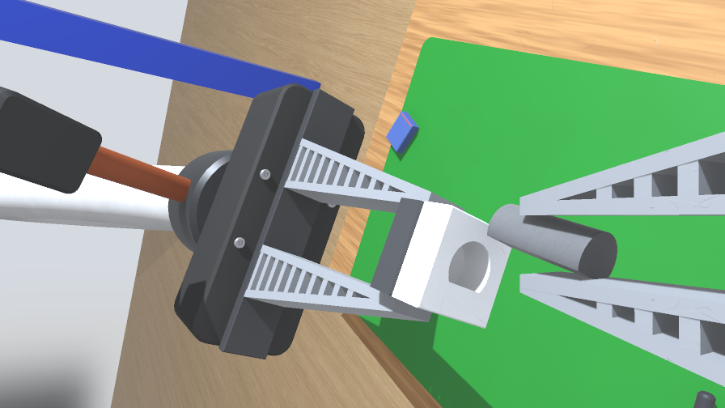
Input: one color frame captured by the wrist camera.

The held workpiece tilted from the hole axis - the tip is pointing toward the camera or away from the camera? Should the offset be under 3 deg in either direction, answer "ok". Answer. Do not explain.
ok

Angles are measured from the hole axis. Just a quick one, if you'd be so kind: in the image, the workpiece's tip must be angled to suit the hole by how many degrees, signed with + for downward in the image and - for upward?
+7°

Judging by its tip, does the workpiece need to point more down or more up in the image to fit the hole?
down

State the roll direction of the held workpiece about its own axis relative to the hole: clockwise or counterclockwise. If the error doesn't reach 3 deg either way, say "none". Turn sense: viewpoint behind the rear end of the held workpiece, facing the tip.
none

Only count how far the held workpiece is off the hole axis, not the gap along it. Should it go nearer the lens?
Yes

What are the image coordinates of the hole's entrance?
(470, 270)

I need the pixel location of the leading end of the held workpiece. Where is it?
(506, 228)

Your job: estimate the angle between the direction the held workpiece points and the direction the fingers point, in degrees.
15 deg

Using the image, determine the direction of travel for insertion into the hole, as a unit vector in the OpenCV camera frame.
[-0.55, -0.11, 0.83]

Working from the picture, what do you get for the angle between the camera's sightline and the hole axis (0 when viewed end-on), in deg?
48 deg

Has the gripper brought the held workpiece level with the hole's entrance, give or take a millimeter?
no

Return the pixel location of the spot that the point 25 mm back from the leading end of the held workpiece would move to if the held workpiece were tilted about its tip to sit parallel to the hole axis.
(590, 244)

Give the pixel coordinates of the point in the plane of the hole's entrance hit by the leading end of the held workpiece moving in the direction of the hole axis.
(495, 226)
